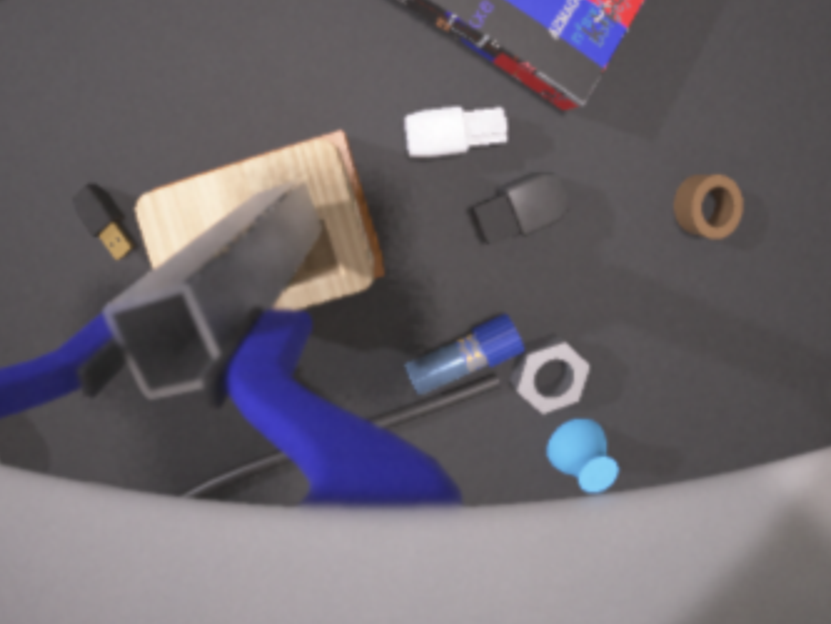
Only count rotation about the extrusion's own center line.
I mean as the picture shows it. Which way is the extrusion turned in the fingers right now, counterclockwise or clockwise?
Counterclockwise
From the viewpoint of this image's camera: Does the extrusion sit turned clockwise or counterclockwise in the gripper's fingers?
Counterclockwise
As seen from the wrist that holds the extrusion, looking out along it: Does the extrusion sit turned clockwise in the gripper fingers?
No
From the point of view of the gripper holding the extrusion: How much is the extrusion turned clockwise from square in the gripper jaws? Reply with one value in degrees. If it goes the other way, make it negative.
-16
